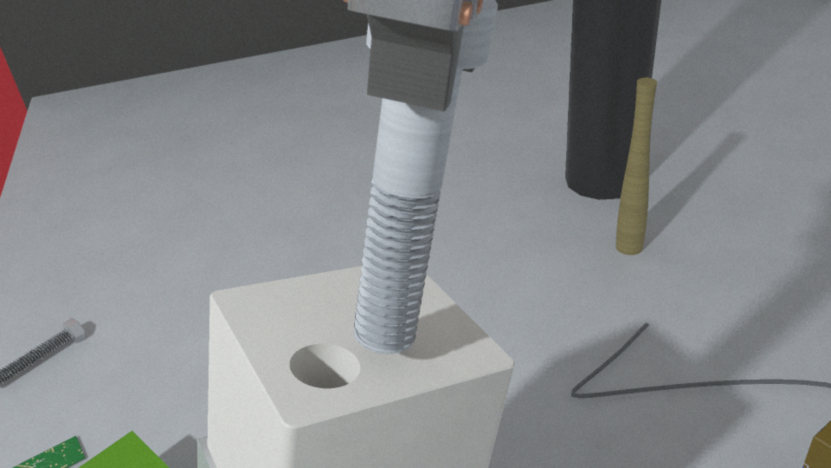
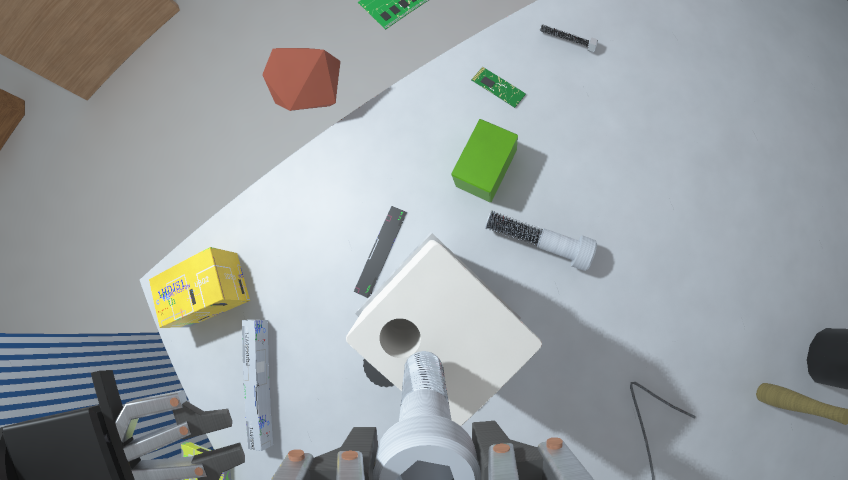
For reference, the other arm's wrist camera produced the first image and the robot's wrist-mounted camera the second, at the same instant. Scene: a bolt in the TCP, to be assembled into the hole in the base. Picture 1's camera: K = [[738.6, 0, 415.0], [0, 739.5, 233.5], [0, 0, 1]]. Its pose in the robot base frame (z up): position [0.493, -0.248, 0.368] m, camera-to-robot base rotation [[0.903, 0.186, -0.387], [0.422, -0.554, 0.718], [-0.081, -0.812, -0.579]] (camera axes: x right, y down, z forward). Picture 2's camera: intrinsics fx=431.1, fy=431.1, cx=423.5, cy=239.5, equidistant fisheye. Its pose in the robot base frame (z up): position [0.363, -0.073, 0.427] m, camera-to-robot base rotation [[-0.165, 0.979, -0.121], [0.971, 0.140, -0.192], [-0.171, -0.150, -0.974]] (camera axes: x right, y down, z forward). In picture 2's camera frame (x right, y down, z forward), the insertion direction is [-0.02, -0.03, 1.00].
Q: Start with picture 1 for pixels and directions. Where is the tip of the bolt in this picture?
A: (384, 335)
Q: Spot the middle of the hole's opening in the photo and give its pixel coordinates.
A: (325, 365)
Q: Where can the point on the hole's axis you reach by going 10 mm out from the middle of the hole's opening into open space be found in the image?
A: (327, 338)
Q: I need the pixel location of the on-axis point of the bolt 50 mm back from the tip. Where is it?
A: (405, 191)
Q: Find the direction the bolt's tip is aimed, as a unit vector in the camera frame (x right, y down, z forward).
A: [-0.14, 0.87, 0.47]
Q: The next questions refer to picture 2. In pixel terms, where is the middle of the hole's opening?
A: (400, 338)
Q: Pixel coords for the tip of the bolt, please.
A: (423, 368)
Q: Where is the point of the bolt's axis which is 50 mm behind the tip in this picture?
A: (424, 408)
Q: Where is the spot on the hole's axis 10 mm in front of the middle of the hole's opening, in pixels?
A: (399, 343)
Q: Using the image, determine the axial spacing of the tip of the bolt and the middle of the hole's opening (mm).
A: 7.8 mm
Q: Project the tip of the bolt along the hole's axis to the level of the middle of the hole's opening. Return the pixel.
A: (423, 363)
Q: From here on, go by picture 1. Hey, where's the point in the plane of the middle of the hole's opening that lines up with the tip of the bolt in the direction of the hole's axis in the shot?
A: (380, 355)
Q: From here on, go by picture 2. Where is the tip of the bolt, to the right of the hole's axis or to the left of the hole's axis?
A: Right
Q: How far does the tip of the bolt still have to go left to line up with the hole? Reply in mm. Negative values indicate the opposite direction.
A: 12.8
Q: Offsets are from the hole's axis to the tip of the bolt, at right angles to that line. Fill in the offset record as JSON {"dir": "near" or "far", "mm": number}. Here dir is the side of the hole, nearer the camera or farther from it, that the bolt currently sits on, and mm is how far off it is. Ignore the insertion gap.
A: {"dir": "far", "mm": 13.5}
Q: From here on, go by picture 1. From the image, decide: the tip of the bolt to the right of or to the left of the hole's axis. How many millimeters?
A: Right, 16.8 mm
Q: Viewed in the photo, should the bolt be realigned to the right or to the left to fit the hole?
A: Left
